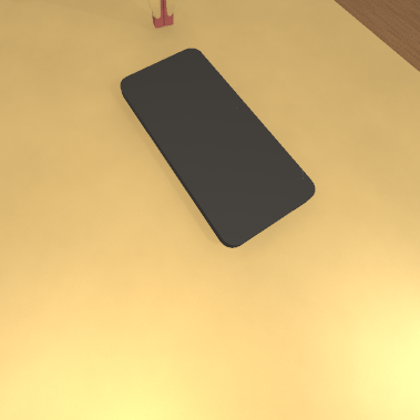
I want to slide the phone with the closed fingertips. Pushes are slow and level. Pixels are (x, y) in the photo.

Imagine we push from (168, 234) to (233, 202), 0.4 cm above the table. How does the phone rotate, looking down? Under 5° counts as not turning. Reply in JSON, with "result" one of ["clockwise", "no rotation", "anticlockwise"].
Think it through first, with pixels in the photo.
In the photo, it goes mostly right.
The center of mass is at (209, 135).
The push's line passes below the center of mass.
Pushing right, below the center of mass, turns it counterclockwise.
Answer: {"result": "anticlockwise"}
